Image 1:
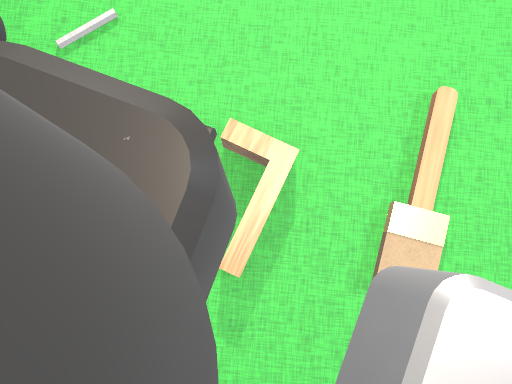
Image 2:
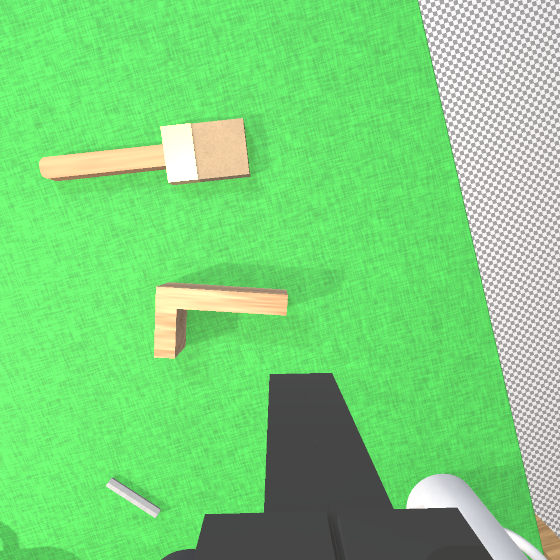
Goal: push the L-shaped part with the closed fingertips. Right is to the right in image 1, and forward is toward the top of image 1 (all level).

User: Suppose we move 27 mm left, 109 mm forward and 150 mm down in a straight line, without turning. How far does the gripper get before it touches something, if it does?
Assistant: All the way
